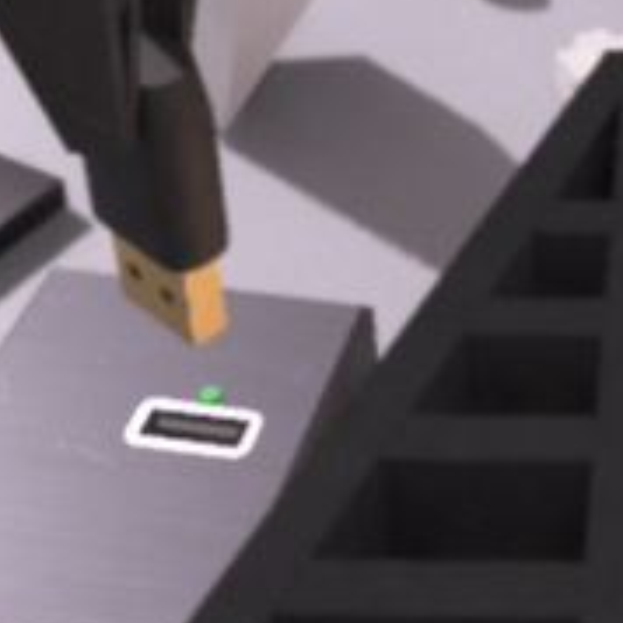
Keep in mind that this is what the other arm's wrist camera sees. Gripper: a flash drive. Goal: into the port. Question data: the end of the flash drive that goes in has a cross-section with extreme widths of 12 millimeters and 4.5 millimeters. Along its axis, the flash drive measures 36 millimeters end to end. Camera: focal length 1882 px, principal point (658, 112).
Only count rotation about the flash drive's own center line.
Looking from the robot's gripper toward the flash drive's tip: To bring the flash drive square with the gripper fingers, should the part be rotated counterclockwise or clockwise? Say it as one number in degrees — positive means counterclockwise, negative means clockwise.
30

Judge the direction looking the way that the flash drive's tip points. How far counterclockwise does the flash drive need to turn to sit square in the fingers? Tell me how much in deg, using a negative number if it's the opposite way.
30

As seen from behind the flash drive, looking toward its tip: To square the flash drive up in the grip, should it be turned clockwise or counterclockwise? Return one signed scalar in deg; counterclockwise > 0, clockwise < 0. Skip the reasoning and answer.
30

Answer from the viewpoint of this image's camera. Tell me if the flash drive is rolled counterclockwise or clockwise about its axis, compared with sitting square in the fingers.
Clockwise
